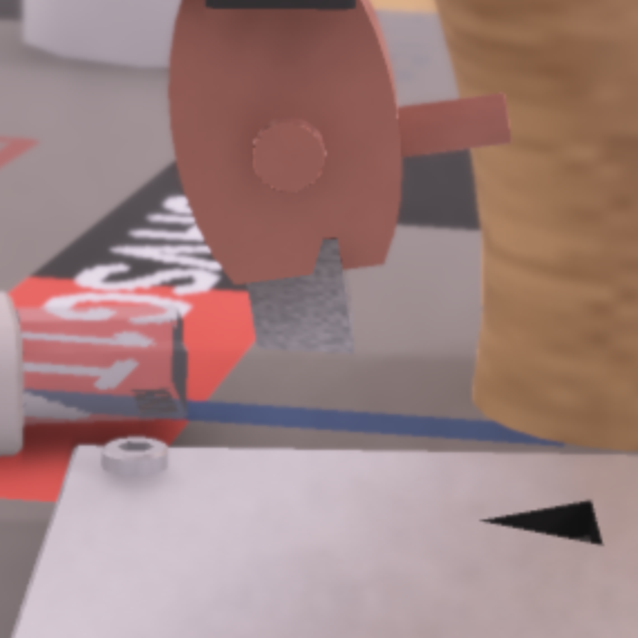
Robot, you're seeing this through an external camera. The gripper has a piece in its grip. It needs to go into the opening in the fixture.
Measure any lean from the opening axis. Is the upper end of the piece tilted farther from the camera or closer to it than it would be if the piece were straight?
closer
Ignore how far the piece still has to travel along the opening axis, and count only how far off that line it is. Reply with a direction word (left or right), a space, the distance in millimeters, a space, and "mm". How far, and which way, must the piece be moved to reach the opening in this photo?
right 19.5 mm
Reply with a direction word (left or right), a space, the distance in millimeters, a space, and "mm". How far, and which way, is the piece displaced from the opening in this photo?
left 19.5 mm
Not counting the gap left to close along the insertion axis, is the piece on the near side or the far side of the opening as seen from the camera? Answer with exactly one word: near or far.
far
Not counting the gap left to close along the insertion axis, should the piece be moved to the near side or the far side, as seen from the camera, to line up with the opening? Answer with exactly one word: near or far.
near
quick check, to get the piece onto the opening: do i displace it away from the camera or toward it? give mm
toward the camera, 6.2 mm
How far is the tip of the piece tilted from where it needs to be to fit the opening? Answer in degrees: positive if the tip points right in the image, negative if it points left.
+10°
